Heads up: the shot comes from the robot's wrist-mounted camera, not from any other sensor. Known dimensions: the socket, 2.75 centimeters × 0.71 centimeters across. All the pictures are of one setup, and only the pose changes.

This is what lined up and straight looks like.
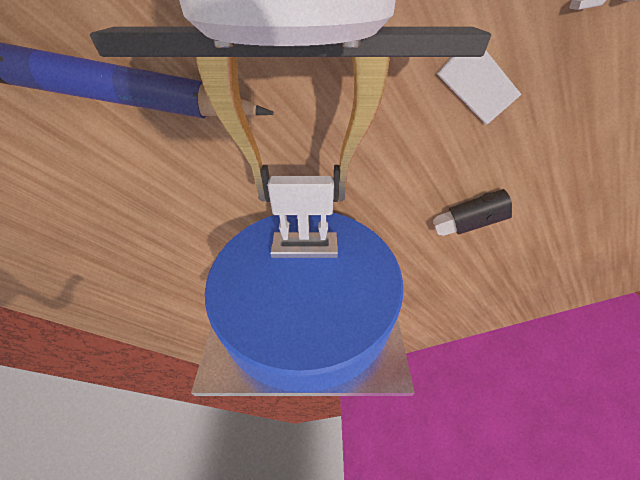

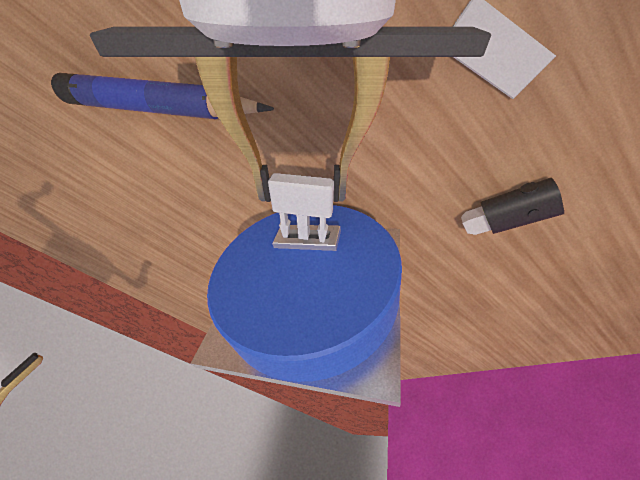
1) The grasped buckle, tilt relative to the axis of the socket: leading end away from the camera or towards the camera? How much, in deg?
Away, 4°

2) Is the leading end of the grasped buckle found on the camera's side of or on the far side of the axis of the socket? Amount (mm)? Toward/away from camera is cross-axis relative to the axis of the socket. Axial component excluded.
Camera's side, 4 mm

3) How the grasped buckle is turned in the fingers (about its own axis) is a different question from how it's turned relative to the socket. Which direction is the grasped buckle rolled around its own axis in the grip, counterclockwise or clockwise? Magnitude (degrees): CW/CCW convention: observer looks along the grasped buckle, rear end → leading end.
Clockwise, 10°

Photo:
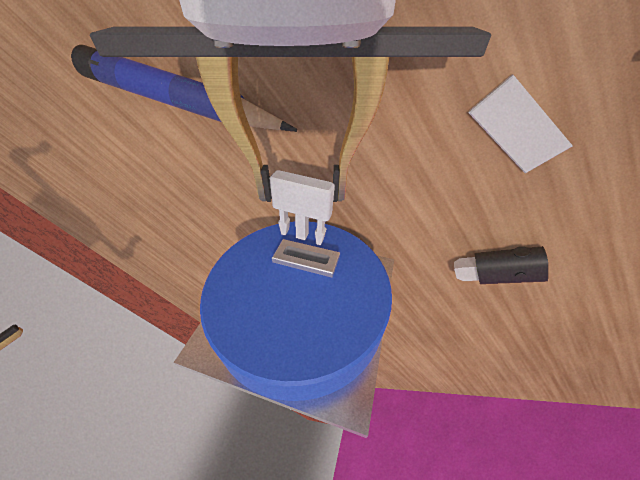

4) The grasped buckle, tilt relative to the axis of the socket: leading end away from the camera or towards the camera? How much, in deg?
Away, 1°

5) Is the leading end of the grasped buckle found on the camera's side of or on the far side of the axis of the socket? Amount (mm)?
Far side, 2 mm

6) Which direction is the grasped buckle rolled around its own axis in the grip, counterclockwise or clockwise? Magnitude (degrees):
Clockwise, 19°

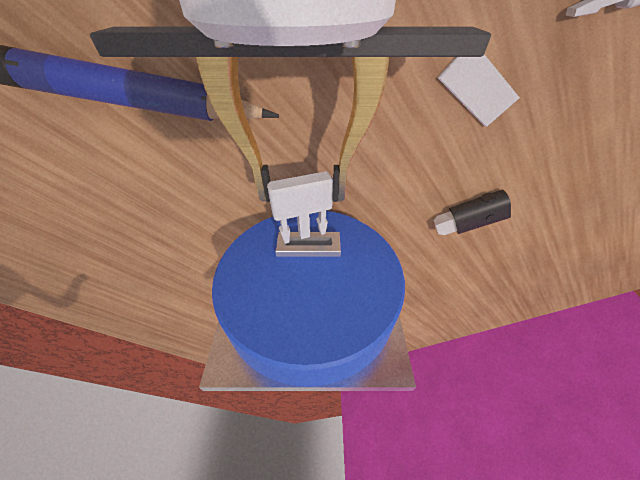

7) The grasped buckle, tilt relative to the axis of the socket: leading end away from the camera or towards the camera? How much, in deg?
Away, 2°

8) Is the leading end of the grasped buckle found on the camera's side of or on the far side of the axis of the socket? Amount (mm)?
Camera's side, 2 mm

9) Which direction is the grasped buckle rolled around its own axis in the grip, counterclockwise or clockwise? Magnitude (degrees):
Counterclockwise, 18°

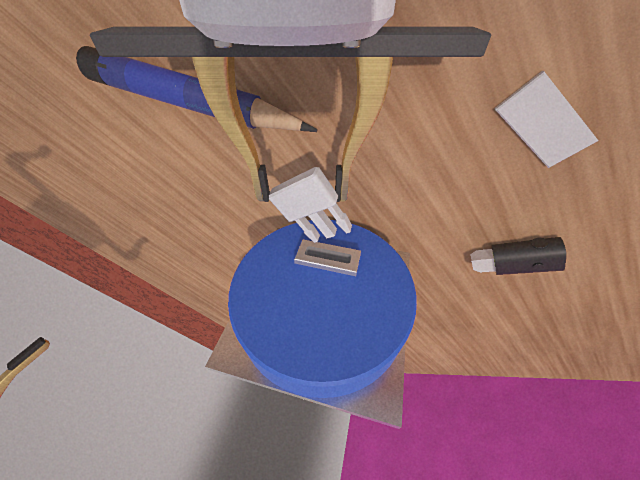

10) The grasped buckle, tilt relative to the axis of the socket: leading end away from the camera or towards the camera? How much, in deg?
Towards, 8°

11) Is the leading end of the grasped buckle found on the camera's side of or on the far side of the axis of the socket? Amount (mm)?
0 mm

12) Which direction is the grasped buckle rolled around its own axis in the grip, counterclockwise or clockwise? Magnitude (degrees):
Clockwise, 17°

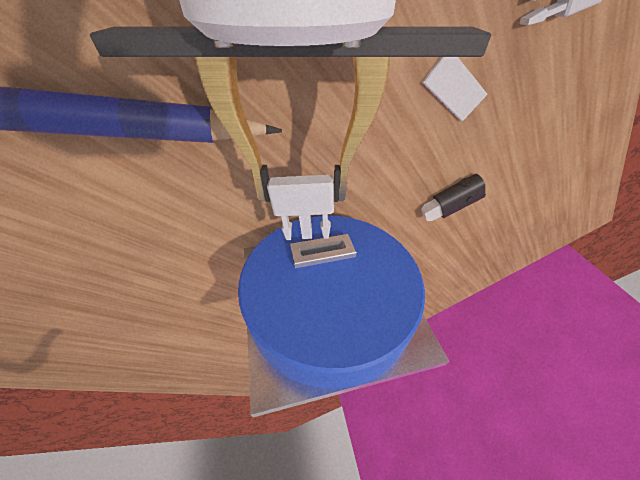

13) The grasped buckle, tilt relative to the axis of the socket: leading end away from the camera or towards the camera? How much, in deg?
Away, 1°

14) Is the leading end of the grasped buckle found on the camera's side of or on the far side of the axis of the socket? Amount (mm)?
Camera's side, 2 mm

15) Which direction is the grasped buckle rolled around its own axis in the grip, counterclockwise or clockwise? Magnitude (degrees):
0°

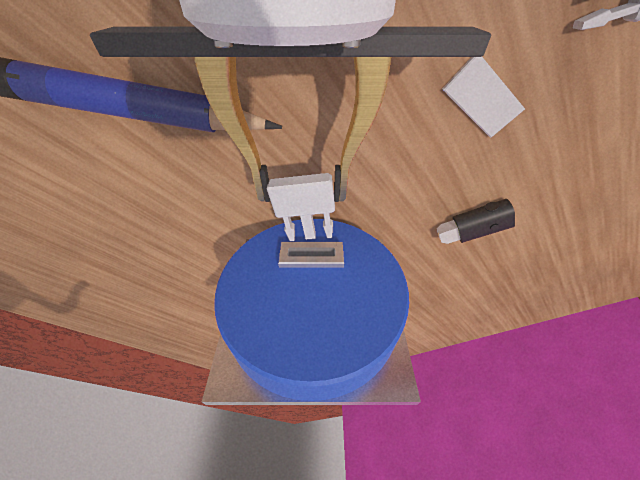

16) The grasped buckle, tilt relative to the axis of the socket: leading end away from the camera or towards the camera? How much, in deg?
0°

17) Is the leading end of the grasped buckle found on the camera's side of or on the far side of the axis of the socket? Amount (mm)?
Far side, 3 mm

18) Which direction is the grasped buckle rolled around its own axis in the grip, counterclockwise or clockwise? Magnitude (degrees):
0°

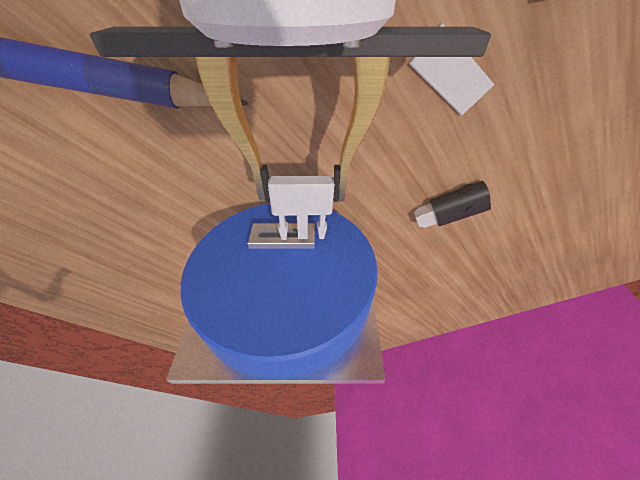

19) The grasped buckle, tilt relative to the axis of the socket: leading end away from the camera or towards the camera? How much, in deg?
0°

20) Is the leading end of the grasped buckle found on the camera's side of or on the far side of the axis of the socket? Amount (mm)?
Camera's side, 6 mm

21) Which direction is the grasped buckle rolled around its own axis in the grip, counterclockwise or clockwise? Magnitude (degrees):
Counterclockwise, 3°
